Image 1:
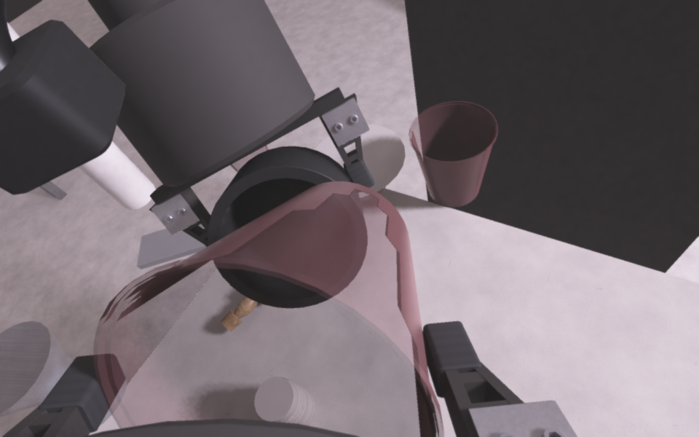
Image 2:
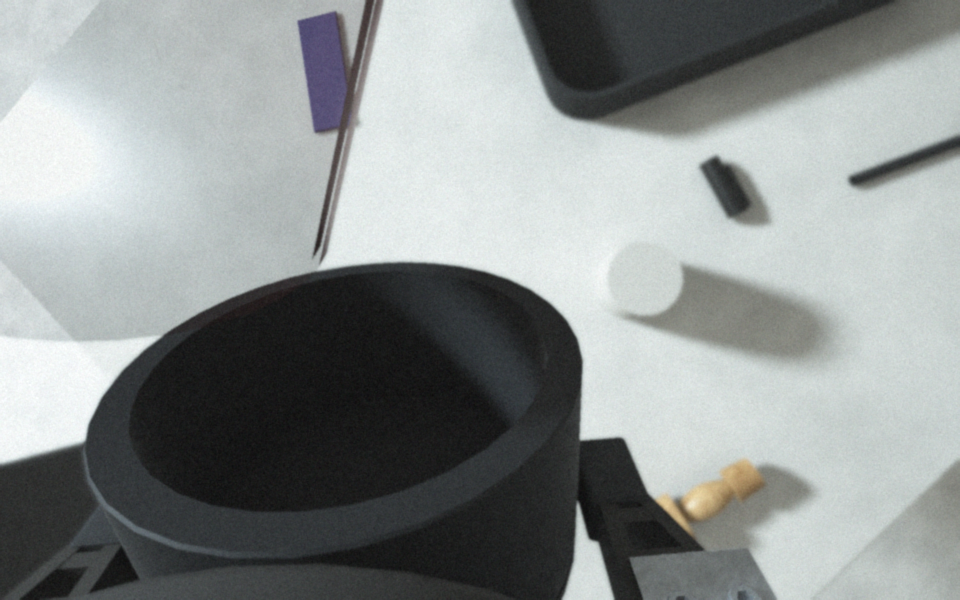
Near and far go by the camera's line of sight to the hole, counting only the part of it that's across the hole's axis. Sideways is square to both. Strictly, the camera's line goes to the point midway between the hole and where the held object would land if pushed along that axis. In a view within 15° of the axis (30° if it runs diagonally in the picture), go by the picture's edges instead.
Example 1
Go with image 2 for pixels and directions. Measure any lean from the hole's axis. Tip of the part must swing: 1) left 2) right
2
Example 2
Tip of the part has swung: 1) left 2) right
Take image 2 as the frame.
1
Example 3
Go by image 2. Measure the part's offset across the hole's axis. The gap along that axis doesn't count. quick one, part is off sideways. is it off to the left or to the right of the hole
to the left
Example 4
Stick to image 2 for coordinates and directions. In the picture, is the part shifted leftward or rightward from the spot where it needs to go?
It's shifted leftward.
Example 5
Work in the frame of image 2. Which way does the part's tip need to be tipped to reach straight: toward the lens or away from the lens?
Toward the lens, by 12°.
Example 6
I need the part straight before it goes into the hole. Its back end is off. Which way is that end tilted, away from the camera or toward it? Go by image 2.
Toward the camera.
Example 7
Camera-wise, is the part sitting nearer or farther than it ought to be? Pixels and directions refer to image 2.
farther
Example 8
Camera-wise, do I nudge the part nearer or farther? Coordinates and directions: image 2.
nearer
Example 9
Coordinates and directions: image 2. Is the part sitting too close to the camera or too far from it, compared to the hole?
Too far
